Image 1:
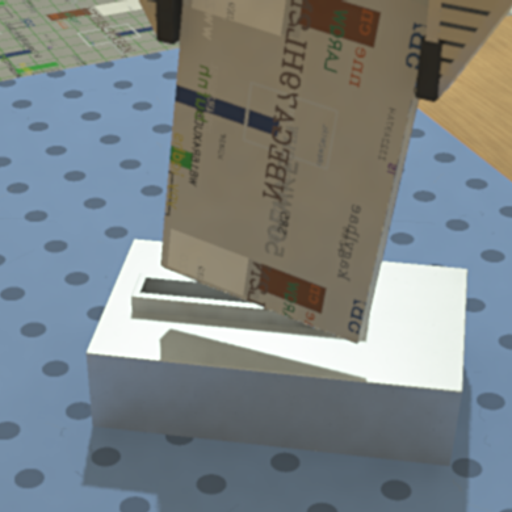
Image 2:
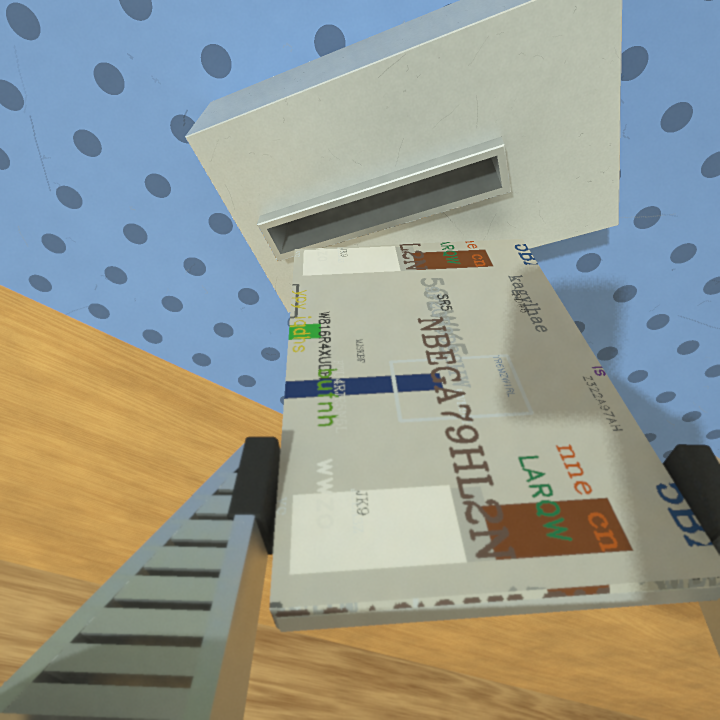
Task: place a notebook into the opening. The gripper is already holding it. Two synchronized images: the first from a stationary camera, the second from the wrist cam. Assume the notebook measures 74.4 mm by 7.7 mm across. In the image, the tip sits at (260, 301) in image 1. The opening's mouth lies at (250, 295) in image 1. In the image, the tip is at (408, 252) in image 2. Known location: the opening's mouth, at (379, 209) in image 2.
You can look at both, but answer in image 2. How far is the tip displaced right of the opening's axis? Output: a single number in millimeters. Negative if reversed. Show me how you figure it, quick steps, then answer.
Tip at (408, 252), opening at (379, 209)
Gap along the axis ≈ 7.4 mm
Pushed straight in, it lands at (407, 240)
Its miss has a component of 27.0 px right
Scale that way ≈ 3.0 px/mm
Offset = 27.0 / 3.0 = 9.0 mm
=> 9.0

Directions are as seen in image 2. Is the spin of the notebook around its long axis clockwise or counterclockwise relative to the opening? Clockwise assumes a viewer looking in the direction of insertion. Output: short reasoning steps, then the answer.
Across its tip, its midline runs from (297, 257) to (517, 247)
Matched to the opening, that would run from (306, 287) to (518, 214)
So it's rolled about 19° clockwise
=> clockwise

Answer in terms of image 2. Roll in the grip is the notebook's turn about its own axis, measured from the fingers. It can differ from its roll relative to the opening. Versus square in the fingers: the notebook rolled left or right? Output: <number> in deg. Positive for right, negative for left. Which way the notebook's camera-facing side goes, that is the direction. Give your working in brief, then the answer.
Across its tip, its midline runs from (297, 257) to (517, 247)
Square in the fingers, that would run from (297, 257) to (517, 247)
So it's rolled about 0°
=> 0

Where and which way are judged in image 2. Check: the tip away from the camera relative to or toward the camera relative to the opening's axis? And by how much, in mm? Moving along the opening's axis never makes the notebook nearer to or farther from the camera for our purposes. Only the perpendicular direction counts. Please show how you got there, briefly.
Image 2: tip at (408, 252), opening at (379, 209)
Image 1: tip at (260, 301), opening at (250, 295)
Let g be the gap along the axis, d the offset away from image 2's camera, and s the offset to the right in image 2
s ≈ 9.0 mm
In image 2 it looks 13.8 mm out along the axis: 0.47 g + 0.88 d - 0.05 s = 13.8
In image 1 it looks -2.0 mm out along the axis: 0.83 g - 0.51 d - 0.22 s = -2.0
Solving: g = 7.5 mm, d = 12.2 mm
=> away, 12.2 mm

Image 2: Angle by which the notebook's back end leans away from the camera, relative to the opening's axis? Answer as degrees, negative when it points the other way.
-2

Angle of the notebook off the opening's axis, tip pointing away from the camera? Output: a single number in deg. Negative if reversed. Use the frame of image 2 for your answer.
2

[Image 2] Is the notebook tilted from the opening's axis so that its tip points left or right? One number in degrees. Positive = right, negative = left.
-6

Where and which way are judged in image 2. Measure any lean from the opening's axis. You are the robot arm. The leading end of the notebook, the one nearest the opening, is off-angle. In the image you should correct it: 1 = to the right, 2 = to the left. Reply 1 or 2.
1
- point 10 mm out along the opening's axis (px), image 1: (250, 270)
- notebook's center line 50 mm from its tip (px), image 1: (281, 167)
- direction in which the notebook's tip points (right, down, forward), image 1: [-0.09, 0.74, 0.67]
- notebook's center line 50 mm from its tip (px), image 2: (434, 352)
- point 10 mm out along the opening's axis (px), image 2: (379, 224)
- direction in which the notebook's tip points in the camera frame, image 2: [-0.06, -0.67, 0.74]
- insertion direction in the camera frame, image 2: [0.03, -0.71, 0.71]
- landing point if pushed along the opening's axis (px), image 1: (259, 319)

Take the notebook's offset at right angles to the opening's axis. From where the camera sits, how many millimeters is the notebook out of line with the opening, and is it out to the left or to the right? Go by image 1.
3.5 mm, to the right

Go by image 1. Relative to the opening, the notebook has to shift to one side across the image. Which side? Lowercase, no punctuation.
left
